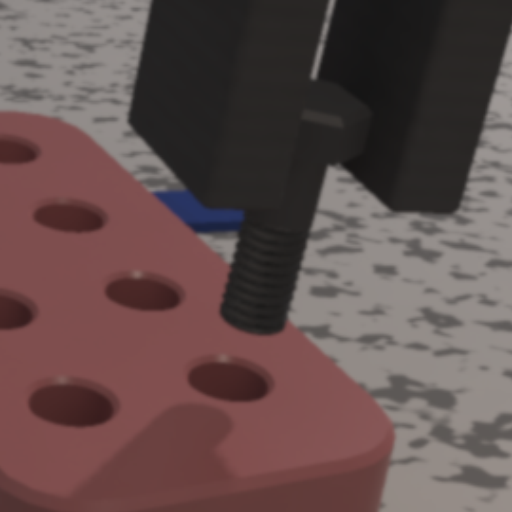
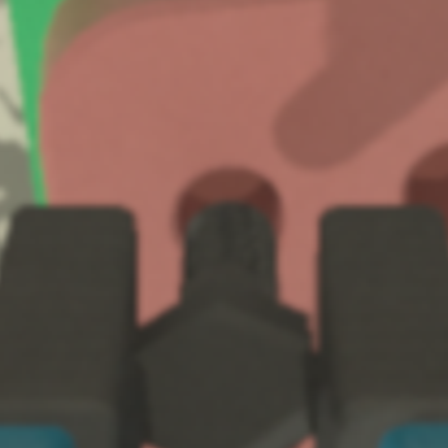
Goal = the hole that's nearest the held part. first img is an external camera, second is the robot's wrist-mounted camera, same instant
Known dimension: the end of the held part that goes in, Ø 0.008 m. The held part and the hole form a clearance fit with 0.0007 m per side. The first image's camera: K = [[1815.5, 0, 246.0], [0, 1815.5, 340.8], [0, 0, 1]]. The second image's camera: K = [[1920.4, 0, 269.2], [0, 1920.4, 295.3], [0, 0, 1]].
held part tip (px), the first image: [252, 319]
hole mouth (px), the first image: [228, 377]
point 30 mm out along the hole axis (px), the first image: [270, 137]
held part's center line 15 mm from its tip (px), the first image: [282, 199]
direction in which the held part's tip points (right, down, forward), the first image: [-0.22, 0.87, 0.44]
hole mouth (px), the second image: [232, 220]
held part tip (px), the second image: [230, 242]
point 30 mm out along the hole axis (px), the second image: [259, 382]
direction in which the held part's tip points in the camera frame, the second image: [-0.01, -0.43, 0.90]
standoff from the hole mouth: 8.5 mm
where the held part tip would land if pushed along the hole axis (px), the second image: [223, 202]
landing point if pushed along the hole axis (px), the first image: [240, 384]
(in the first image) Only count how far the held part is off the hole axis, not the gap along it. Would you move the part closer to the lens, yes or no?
No
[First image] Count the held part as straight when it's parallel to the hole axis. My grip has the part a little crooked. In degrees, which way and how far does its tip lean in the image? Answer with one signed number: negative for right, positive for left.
4°
